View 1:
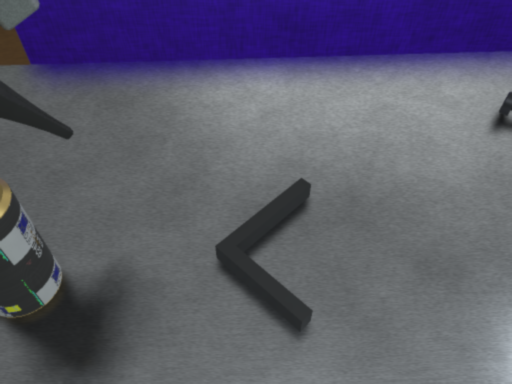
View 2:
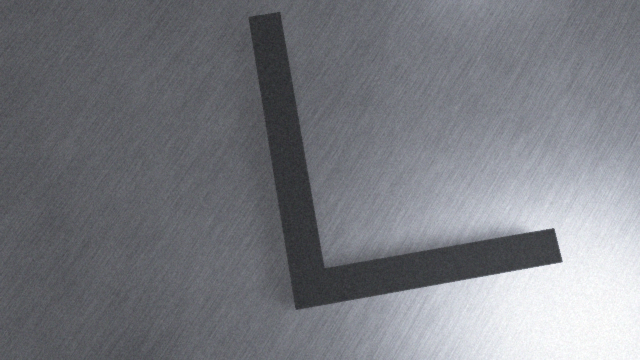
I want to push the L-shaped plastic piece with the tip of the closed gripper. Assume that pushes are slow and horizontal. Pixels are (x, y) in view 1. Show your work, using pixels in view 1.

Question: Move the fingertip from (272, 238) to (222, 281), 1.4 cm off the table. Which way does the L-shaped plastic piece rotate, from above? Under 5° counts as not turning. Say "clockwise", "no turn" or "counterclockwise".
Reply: Center of mass: (266, 246)
The line of the push goes through the center of mass.
That leaves almost no lever to turn it.
Answer: no turn
